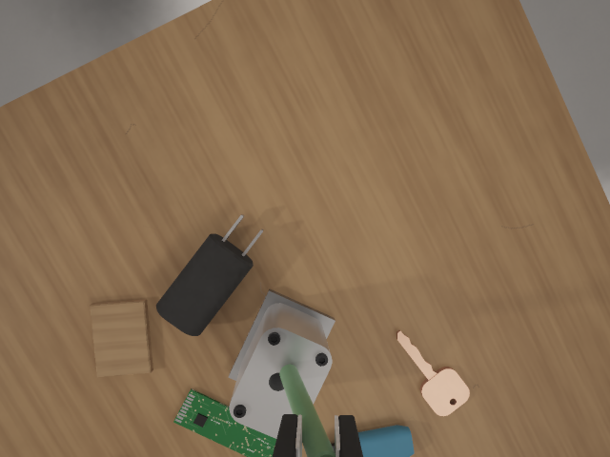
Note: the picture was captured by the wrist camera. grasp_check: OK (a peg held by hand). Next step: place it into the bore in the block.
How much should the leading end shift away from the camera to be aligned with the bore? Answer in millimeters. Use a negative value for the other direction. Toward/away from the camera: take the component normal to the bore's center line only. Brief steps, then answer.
Leading end at [288, 372], bore at [278, 381]
Gap along the axis ≈ 0.7 mm
Pushed straight in, it lands at [288, 371]
Its miss has a component of 10.1 px toward the camera
Scale that way ≈ 2.19 px/mm
Offset = 10.1 / 2.19 = 4.6 mm
Final answer: +4.6
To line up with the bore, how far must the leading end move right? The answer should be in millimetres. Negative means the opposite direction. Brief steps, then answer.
Leading end at [288, 372], bore at [278, 381]
Gap along the axis ≈ 0.7 mm
Pushed straight in, it lands at [288, 371]
Its miss has a component of 10.3 px right
Scale that way ≈ 2.26 px/mm
Offset = 10.3 / 2.26 = 4.6 mm
Final answer: -4.6
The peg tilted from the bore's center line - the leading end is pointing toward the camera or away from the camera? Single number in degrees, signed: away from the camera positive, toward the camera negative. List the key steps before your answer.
Leading end at [288, 372]
50 mm back along its center line: [315, 441]
If it were straight, that would be at [289, 440]
The difference has a component of 3.1 px away from the camera
At about 3.03 px/mm, that's 3.1 / 3.03 = 1.0 mm
Its rear end leans asin(1.0 / 50) = 1° that way, so its leading end points toward the camera
Final answer: -1
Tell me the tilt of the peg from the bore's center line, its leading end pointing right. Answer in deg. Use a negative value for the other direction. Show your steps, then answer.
Leading end at [288, 372]
50 mm back along its center line: [315, 441]
If it were straight, that would be at [289, 440]
The difference has a component of 26.5 px right
At about 3.15 px/mm, that's 26.5 / 3.15 = 8.4 mm
Its rear end leans asin(8.4 / 50) = 10° that way, so its leading end points left
Final answer: -10
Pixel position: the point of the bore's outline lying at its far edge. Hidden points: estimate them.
[278, 391]
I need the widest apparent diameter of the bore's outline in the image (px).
19 px
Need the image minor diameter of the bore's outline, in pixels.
18 px
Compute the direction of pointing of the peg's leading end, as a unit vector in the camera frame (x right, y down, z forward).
[-0.22, -0.09, 0.97]
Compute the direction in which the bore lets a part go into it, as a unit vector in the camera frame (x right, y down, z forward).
[-0.06, -0.07, 1.00]
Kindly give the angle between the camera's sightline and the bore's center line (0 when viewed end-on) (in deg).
25°
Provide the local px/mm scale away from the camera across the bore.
2.2
